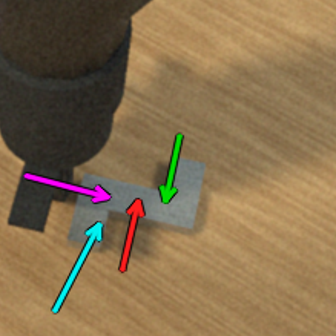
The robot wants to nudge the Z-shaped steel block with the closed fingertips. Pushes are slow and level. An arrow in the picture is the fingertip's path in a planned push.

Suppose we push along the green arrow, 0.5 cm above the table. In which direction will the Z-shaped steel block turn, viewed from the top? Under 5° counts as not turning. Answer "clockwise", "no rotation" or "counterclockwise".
clockwise
